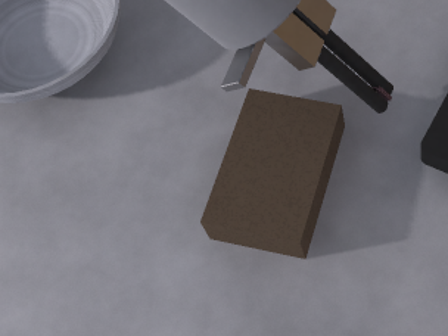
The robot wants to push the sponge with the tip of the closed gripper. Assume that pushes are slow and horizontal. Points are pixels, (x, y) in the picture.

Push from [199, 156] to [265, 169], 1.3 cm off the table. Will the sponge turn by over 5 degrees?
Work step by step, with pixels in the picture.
In the picture, it goes mostly right.
The center of mass is at [276, 171].
The push's line passes through the center of mass.
Pushing right, through the center of mass, slides it with almost no turn.
Answer: No
